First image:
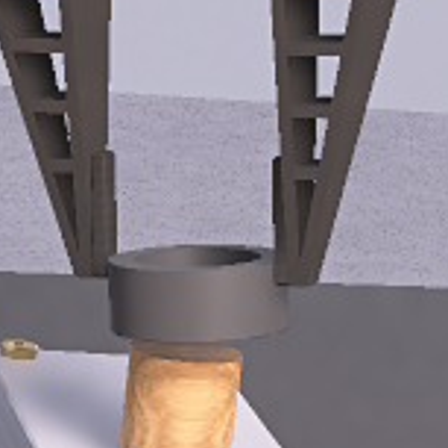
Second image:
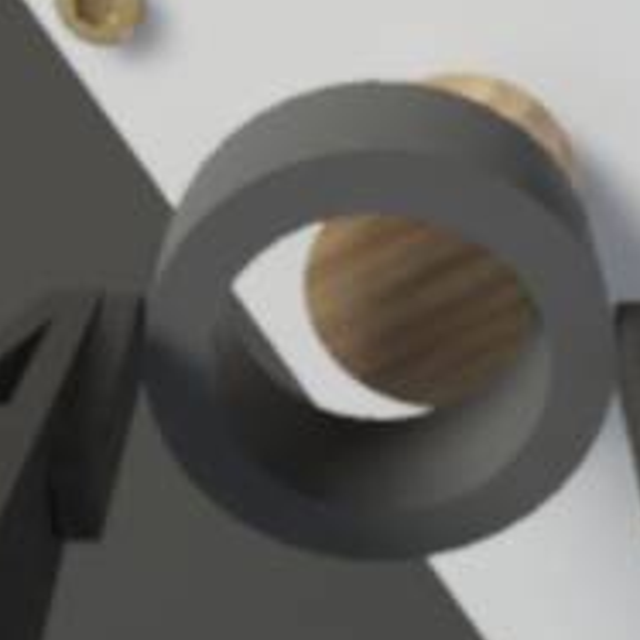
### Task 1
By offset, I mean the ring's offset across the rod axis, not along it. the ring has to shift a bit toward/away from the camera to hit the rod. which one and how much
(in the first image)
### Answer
away, 3.6 mm
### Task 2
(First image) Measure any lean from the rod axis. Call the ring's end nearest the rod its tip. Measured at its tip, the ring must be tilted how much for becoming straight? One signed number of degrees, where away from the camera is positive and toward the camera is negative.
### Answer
+3°
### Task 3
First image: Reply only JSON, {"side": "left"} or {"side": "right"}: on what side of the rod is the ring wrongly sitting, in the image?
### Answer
{"side": "right"}
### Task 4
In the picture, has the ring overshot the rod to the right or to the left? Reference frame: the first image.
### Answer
It has overshot to the right.
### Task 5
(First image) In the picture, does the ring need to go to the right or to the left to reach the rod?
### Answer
It needs to go to the left.
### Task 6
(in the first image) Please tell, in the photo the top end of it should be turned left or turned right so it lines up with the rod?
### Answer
right
